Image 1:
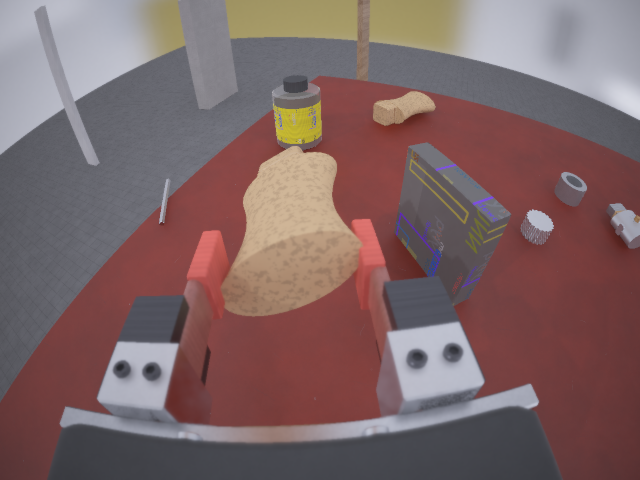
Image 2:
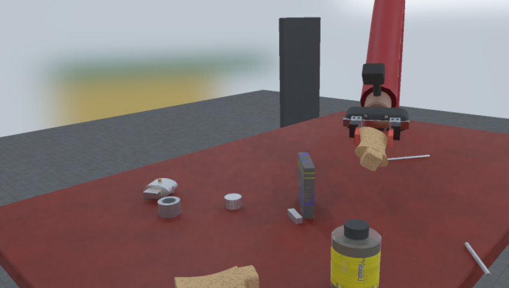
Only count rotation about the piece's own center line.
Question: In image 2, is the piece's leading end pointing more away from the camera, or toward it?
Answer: toward

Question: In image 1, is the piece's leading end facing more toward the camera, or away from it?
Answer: away

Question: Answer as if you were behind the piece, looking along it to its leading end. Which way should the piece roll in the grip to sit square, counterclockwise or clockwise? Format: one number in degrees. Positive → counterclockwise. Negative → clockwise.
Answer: -26
